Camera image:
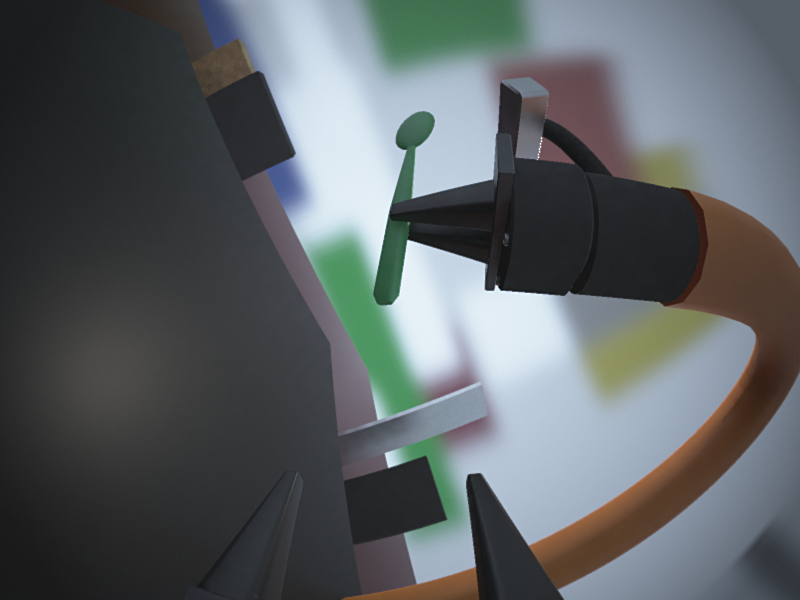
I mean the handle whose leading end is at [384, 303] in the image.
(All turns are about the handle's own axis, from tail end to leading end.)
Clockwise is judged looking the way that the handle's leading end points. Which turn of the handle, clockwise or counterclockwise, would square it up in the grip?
Counterclockwise
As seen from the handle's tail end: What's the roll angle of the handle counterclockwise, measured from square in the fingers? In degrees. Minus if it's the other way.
-19
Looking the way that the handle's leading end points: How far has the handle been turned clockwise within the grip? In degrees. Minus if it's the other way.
+19
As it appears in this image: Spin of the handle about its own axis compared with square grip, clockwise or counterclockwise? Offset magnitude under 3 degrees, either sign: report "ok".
Counterclockwise
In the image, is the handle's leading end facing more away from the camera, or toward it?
Toward
